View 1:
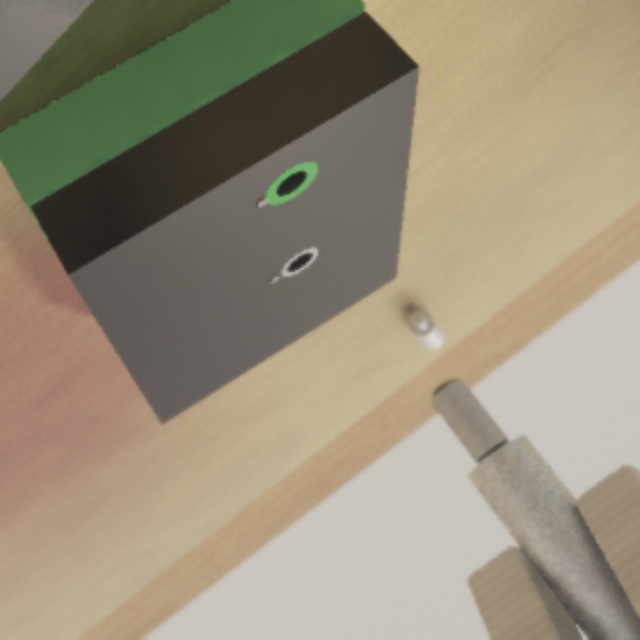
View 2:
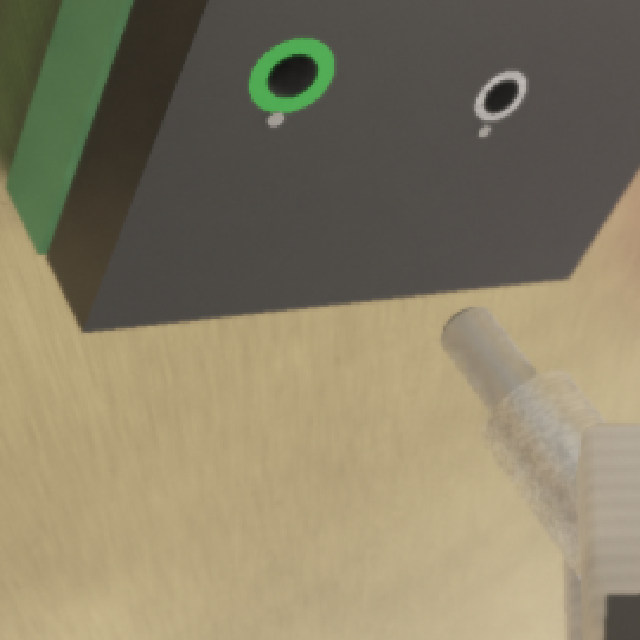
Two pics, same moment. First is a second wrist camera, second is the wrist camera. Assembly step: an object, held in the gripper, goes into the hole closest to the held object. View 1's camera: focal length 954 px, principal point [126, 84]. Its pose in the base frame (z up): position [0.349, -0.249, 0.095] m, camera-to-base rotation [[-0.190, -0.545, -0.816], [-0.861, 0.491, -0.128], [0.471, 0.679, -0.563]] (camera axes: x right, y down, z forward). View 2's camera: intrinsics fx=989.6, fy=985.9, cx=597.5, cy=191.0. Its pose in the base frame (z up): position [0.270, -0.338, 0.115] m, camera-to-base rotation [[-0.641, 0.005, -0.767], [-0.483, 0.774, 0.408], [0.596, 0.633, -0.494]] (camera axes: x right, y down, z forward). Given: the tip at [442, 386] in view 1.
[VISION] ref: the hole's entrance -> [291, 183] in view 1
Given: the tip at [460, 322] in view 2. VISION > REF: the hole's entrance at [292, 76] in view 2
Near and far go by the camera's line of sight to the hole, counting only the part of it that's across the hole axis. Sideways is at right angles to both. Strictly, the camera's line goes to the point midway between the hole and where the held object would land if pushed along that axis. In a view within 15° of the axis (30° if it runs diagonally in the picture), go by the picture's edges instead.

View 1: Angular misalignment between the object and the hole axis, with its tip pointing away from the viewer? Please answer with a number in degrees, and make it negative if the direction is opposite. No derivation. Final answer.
0
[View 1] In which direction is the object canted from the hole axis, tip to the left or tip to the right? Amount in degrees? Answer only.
0°
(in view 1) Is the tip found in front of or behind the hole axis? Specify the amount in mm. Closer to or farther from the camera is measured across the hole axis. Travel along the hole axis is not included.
1.7 mm in front
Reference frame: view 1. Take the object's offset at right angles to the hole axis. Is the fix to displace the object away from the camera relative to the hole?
Yes
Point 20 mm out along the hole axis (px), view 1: [365, 278]
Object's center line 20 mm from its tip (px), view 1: [543, 518]
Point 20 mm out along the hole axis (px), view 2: [377, 185]
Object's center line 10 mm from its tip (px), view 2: [519, 400]
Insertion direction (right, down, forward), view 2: [-0.60, -0.63, 0.49]
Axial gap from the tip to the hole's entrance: 39.3 mm
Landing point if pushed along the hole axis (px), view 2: [278, 82]
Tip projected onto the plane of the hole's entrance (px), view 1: [286, 182]
